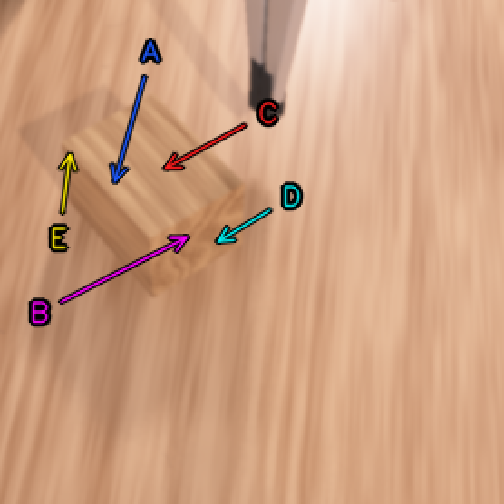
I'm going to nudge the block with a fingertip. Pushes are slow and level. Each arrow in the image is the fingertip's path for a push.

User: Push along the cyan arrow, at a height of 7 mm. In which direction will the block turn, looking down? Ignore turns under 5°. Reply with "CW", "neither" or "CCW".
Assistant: CW
